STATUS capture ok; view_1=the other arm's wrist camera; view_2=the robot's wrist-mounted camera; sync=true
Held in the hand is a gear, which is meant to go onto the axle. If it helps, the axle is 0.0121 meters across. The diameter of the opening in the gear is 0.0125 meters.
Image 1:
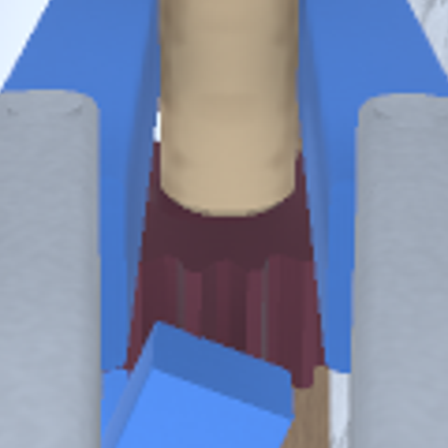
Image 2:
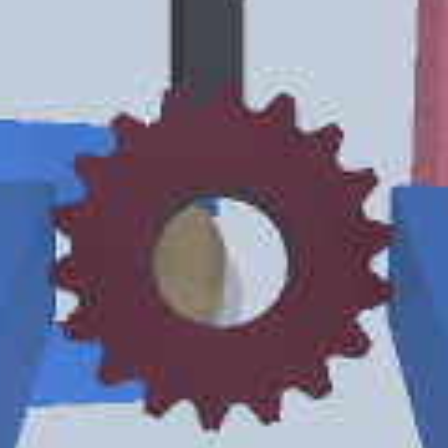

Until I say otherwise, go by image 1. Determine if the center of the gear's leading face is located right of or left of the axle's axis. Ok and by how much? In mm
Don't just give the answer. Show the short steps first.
Leading end at (217, 194), axle at (227, 191)
Gap along the axis ≈ 2.9 mm
Pushed straight on, it lands at (217, 165)
Its miss has a component of 10.3 px left
Scale that way ≈ 11.0 px/mm
Offset = 10.3 / 11.0 = 0.9 mm
Answer: Left, 0.9 mm

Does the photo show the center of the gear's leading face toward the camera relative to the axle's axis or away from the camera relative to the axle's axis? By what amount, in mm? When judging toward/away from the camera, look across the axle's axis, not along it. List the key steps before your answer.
Leading end at (217, 194), axle at (227, 191)
Gap along the axis ≈ 2.9 mm
Pushed straight on, it lands at (217, 165)
Its miss has a component of 25.9 px away from the camera
Scale that way ≈ 4.72 px/mm
Offset = 25.9 / 4.72 = 5.5 mm
Answer: Away, 5.5 mm

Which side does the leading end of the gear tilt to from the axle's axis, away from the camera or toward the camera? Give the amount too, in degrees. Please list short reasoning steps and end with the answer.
Leading end at (217, 194)
10 mm back along its center line: (216, 290)
If it were straight, that would be at (216, 290)
The difference has a component of 0.0 px toward the camera
At about 5.21 px/mm, that's 0.0 / 5.21 = 0.0 mm
Its rear end leans asin(0.0 / 10) = 0° that way
Answer: 0°

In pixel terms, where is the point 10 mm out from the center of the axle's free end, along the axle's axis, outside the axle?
(226, 291)

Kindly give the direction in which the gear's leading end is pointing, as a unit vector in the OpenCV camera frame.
[0.00, -0.95, -0.30]

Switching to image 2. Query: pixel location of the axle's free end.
(163, 256)

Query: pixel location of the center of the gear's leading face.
(220, 264)

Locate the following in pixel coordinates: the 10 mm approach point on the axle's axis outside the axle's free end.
(159, 247)

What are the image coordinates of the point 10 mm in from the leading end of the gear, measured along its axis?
(220, 256)

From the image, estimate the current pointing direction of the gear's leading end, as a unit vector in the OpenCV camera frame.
[0.03, 0.12, 0.99]

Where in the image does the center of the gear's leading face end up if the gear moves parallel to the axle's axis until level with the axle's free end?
(220, 266)
